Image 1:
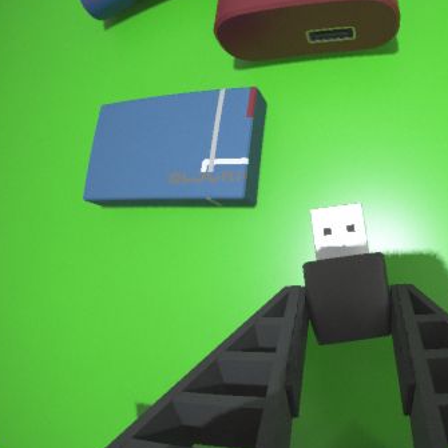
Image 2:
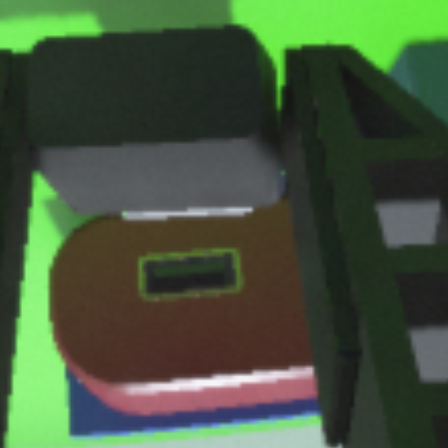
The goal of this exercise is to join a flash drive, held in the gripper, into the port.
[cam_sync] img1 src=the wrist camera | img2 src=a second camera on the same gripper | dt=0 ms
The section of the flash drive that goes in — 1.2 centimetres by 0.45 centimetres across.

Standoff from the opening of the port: 51 mm
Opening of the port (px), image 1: [331, 34]
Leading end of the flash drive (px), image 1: [336, 207]

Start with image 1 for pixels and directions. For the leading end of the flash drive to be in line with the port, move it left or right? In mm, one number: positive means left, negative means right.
-1
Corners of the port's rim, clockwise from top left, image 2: [142, 261], [233, 252], [237, 287], [145, 295]
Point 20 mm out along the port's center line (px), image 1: [333, 94]
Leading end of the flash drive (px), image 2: [188, 193]

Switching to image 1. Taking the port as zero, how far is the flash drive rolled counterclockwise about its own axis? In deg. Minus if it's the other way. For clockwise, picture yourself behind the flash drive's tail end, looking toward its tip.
-4
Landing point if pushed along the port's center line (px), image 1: [328, 30]
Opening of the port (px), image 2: [189, 274]

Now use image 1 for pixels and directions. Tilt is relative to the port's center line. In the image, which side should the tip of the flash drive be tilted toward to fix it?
Right

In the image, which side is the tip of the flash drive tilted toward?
Left

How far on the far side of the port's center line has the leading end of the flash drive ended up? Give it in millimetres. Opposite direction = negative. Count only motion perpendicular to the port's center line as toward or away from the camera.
-2

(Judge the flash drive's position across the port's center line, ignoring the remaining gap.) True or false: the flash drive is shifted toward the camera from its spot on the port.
True
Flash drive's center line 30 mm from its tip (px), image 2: [143, 89]
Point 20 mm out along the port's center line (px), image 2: [187, 242]
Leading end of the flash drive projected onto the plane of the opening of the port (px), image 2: [194, 288]

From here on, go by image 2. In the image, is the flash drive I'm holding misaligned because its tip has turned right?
Yes

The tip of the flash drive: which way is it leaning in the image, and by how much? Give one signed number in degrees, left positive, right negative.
-5°
